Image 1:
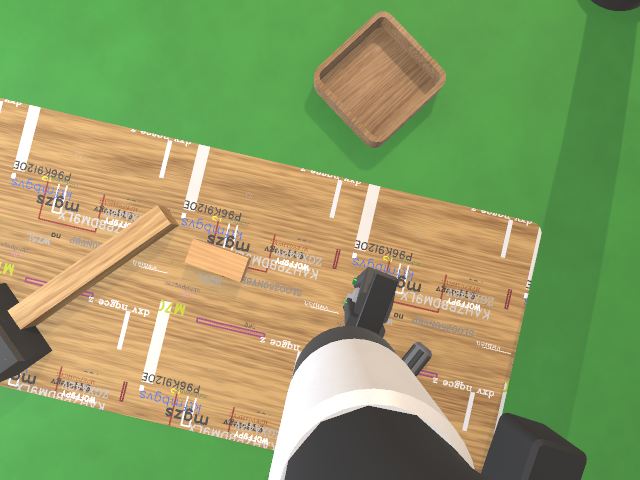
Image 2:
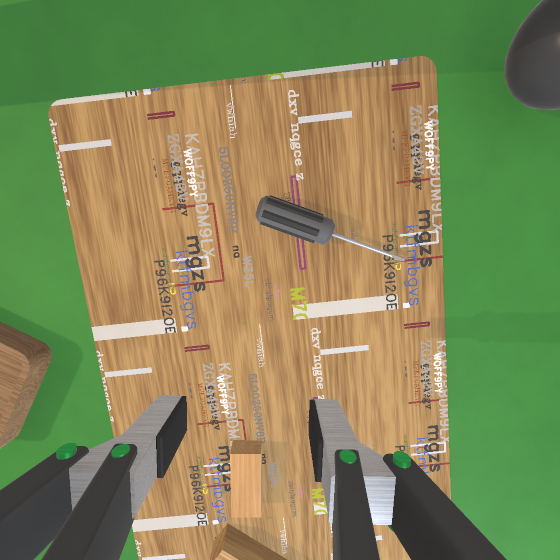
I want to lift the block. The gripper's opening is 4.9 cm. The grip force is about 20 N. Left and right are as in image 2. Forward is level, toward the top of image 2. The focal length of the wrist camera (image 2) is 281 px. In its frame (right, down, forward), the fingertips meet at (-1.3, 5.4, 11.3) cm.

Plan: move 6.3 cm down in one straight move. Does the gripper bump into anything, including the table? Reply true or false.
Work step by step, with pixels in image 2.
Path of the gripper's tip: (248, 414) to (259, 353)
Height above the table: 11.4 cm to 5.1 cm
Nothing is in the way.
Answer: false

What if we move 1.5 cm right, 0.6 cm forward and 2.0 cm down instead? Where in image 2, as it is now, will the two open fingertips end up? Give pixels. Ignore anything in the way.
(233, 376) and (337, 378)

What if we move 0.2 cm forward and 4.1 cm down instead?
(211, 364) and (301, 366)

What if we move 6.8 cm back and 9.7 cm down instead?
(232, 419) and (295, 420)

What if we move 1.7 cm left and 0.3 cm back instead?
(145, 420) and (266, 423)

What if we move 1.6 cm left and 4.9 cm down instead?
(188, 361) and (273, 363)

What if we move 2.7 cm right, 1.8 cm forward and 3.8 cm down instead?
(259, 337) and (352, 339)

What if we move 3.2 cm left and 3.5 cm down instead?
(148, 372) and (241, 375)
